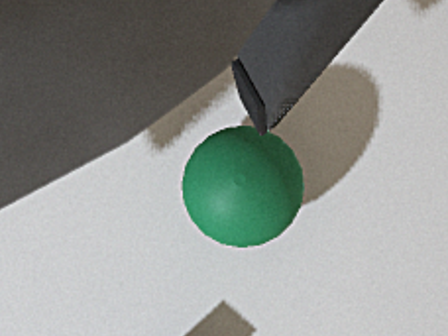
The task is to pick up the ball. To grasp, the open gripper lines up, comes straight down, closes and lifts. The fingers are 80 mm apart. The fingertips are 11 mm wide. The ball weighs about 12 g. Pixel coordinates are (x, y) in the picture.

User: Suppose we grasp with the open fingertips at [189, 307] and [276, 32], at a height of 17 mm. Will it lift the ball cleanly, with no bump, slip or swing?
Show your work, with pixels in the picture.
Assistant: Way in: clear.
The fingers overlap it by 16 mm from their tips.
Width at the pads: 33 mm
Once gripped, the pads press on it about 10° from head-on.
Weight: about 12 g
Center of mass: [243, 186], 4 mm horizontally from the middle of where it's gripped
The pads can hold that.
Answer: Yes
